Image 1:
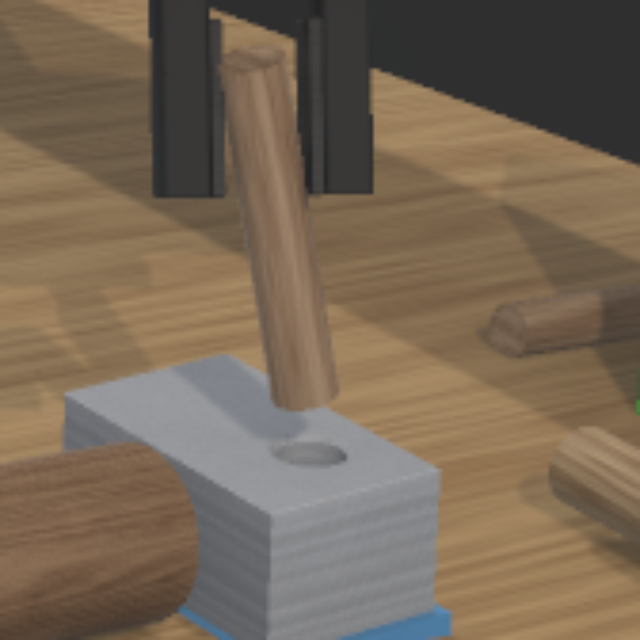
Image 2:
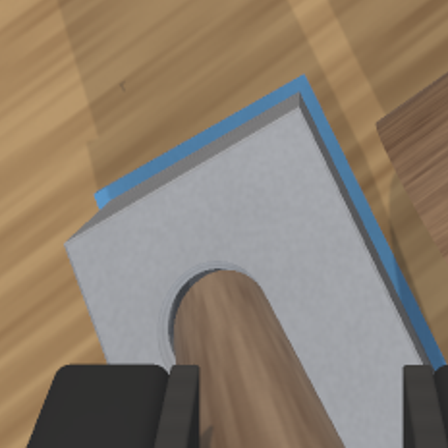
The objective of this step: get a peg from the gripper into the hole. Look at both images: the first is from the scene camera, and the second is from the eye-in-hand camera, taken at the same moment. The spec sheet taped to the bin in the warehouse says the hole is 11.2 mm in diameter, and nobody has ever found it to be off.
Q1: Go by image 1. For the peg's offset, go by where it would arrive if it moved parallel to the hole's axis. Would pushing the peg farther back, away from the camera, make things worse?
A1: No
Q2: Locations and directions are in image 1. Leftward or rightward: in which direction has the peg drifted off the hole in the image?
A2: Leftward
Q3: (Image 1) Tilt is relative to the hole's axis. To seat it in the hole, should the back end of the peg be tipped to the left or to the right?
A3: right
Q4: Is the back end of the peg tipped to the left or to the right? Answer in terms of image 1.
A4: left
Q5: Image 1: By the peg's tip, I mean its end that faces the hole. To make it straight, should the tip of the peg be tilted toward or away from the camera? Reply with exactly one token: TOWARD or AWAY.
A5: TOWARD
